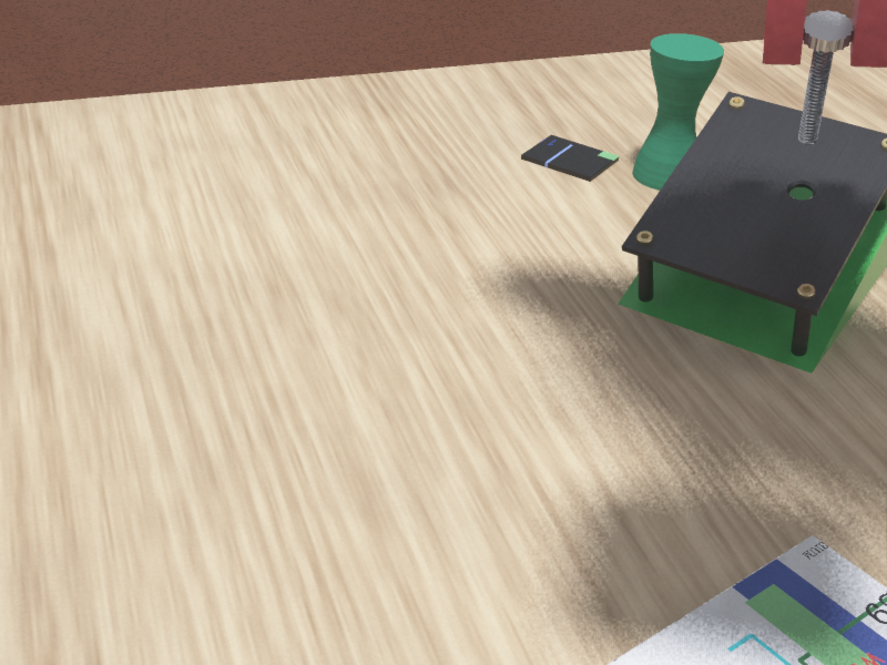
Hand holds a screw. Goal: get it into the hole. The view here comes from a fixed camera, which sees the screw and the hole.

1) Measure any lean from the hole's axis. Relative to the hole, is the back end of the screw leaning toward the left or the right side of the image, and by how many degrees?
Toward the right side, 3 degrees
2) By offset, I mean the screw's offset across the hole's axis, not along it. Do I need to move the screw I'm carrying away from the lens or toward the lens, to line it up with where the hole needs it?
I need to move it toward the lens.
